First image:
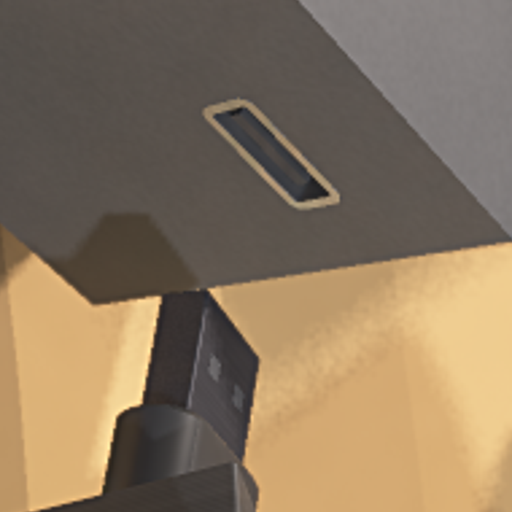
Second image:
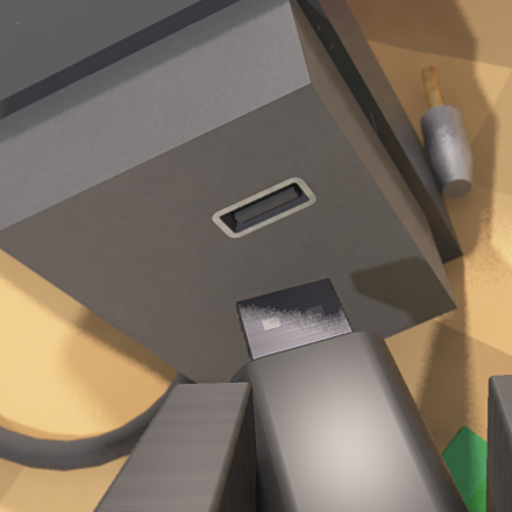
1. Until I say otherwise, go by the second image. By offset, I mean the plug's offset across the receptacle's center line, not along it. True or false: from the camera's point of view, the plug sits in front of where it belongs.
True
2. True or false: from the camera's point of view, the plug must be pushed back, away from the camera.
True
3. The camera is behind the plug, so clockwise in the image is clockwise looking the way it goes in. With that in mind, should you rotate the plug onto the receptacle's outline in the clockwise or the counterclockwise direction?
Rotate it in the counterclockwise direction.
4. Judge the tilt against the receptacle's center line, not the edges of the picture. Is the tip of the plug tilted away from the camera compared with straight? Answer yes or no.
yes
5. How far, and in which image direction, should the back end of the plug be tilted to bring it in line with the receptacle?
6° to the left
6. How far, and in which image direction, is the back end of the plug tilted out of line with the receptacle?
6° to the right
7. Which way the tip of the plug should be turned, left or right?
It should be turned to the right.
